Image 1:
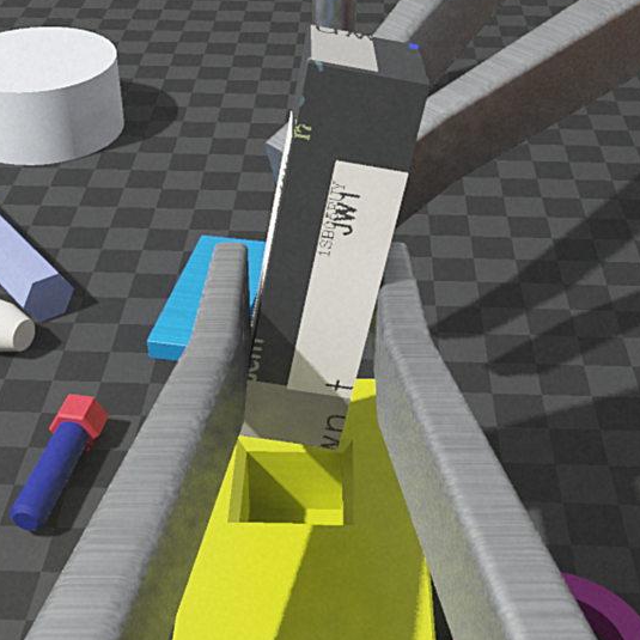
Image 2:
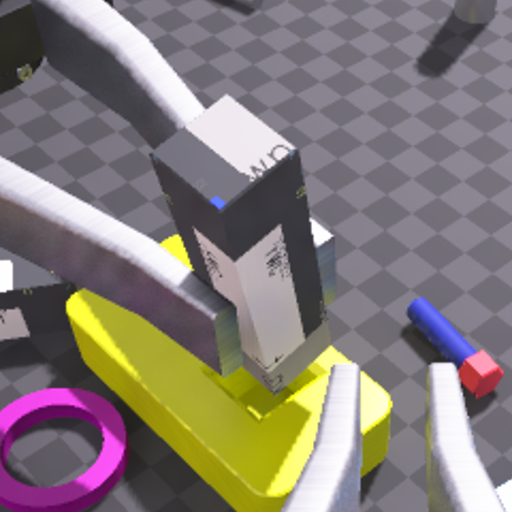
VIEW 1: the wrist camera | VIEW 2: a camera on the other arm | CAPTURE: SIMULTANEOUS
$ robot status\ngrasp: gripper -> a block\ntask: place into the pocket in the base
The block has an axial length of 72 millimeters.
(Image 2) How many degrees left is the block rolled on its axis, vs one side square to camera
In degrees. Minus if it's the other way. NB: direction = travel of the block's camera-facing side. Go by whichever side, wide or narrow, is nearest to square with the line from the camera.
-30.2
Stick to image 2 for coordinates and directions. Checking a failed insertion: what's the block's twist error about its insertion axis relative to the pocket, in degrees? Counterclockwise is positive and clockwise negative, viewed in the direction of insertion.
1.6°
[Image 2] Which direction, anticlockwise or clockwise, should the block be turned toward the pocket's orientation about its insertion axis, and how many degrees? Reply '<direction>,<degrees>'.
clockwise,1.6
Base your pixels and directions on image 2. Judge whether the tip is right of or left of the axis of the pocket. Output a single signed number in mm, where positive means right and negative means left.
3.9
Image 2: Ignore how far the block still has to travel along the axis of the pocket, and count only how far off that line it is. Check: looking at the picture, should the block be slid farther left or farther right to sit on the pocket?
Farther left
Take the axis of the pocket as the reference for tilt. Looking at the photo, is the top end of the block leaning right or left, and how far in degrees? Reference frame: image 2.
Left, 5.3°
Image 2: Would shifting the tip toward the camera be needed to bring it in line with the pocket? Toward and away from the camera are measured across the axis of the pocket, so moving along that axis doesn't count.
no
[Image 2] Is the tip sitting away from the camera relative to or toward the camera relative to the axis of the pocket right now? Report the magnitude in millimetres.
toward, 3.4 mm
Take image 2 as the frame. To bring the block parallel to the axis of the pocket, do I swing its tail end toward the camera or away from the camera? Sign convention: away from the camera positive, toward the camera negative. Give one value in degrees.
10.7
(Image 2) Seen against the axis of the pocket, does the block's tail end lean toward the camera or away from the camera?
toward
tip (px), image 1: [287, 413]
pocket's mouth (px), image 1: [292, 479]
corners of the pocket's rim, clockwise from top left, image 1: [246, 443], [343, 445], [342, 517], [238, 515]
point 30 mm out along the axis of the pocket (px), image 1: [291, 359]
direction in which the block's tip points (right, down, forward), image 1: [-0.19, 0.84, 0.51]
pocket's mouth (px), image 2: [263, 370]
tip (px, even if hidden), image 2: [277, 348]
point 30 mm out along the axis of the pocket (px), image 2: [255, 289]
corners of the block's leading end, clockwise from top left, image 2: [225, 349], [278, 303], [329, 346], [275, 394]
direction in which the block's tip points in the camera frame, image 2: [0.02, 0.40, 0.91]
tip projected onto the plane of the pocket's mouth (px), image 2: [279, 379]
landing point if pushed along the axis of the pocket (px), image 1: [288, 461]
